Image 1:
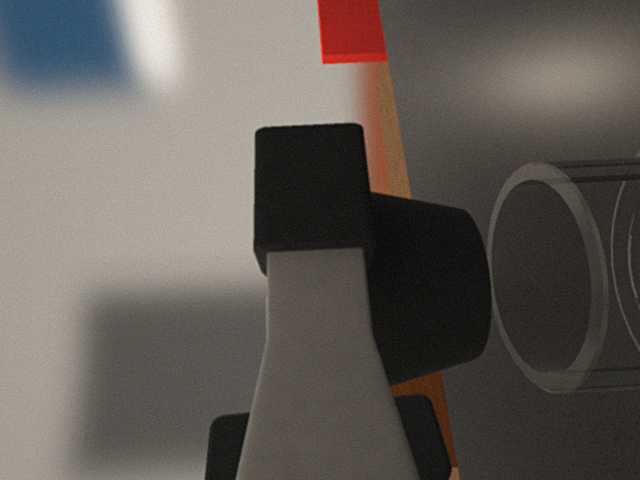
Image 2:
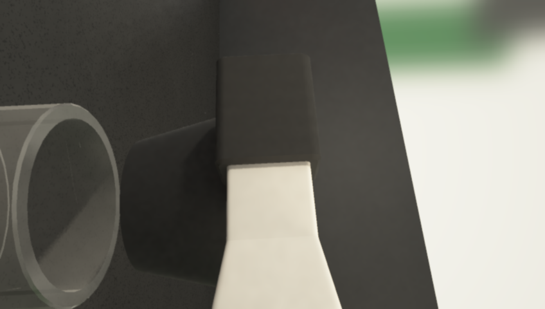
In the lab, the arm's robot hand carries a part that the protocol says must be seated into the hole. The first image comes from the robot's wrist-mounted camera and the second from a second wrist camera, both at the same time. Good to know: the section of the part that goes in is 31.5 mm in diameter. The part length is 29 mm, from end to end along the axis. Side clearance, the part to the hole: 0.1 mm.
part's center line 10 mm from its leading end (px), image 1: (400, 286)
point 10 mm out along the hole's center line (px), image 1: (470, 278)
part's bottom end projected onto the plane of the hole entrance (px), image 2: (82, 208)
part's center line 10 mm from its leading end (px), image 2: (198, 202)
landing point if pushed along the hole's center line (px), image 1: (533, 279)
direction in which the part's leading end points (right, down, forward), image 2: [-1.00, 0.05, -0.01]
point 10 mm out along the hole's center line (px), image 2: (134, 199)

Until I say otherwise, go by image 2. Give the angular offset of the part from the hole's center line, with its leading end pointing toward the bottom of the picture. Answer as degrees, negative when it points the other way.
0.1
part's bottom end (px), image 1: (461, 282)
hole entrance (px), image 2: (81, 202)
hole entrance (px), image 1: (530, 275)
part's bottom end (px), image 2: (145, 204)
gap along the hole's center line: 11.9 mm

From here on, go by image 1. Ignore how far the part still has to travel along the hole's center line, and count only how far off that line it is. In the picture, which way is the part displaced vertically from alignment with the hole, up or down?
Down

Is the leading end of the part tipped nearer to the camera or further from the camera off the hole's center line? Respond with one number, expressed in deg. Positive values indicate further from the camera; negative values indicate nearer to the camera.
-0.2

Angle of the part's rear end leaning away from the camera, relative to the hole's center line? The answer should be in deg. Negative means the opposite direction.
0.2
